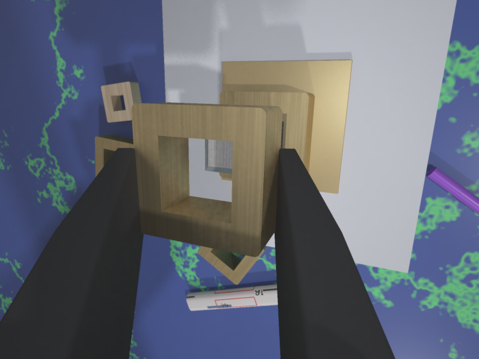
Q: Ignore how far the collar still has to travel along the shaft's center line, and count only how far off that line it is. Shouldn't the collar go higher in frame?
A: Yes
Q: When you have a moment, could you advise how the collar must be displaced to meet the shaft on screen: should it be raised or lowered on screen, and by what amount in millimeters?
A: Raised, 3 mm
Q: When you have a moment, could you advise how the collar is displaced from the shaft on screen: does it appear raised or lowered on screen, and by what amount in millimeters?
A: Lowered, 3 mm
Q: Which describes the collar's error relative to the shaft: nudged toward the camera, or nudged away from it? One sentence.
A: It's nudged away from the camera.
